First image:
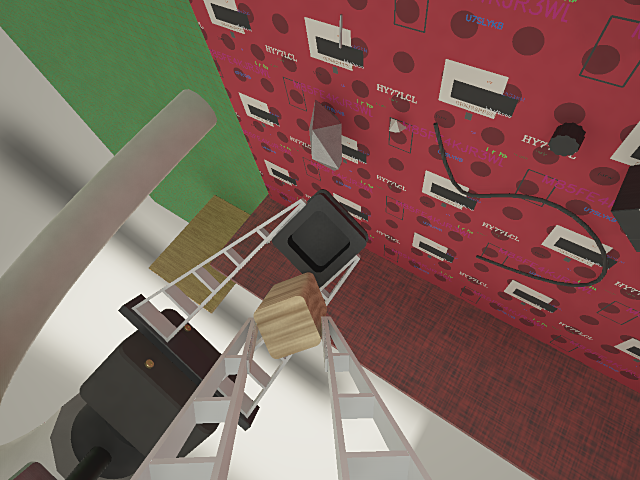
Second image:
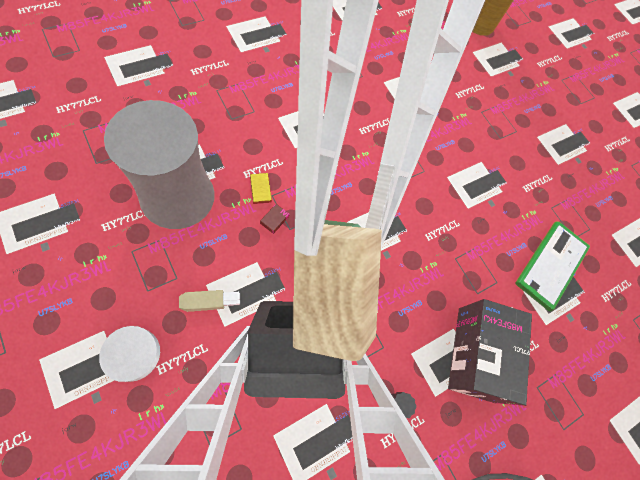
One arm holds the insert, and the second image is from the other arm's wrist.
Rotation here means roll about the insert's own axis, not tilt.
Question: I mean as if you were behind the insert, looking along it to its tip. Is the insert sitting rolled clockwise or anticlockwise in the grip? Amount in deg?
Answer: Anticlockwise, 22.1 degrees
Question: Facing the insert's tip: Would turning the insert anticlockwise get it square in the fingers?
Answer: Yes
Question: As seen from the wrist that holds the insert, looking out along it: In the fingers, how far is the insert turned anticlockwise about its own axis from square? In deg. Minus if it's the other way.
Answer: 22.1
